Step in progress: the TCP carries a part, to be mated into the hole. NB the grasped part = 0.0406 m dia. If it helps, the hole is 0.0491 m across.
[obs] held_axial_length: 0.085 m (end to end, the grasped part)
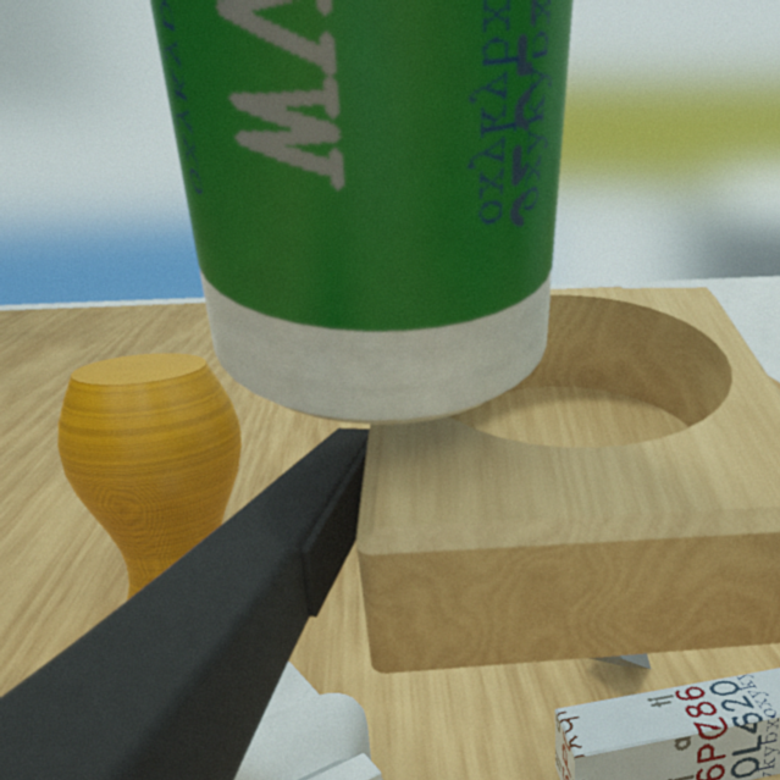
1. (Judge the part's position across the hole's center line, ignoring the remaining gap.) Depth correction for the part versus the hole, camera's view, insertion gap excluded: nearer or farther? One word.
farther
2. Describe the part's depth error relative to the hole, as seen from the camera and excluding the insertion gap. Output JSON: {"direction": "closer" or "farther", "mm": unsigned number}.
{"direction": "closer", "mm": 15.8}
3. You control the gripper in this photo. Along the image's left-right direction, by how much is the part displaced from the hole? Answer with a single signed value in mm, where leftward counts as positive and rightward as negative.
+25.6 mm
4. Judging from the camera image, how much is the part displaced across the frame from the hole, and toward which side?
25.6 mm toward the left
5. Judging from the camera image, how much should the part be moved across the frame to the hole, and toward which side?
25.6 mm toward the right
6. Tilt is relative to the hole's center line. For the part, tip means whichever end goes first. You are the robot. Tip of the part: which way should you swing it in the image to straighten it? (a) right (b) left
a
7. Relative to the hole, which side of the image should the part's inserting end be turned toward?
Right
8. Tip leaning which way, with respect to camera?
Away from the camera.
